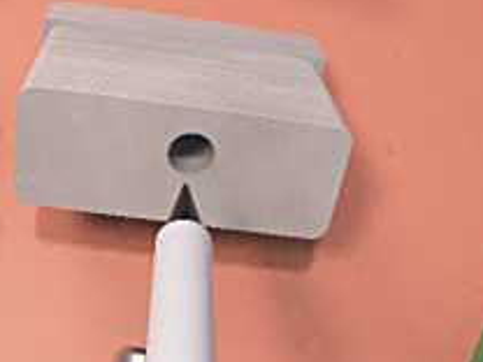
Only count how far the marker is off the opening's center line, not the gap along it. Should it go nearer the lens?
No
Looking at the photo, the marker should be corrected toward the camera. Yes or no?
No
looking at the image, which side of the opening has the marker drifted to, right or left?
left
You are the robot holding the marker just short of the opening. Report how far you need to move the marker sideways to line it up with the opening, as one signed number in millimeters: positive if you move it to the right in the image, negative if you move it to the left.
+2.0 mm
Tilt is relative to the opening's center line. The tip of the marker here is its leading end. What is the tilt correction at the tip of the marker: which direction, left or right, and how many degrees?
Left, 1.9°
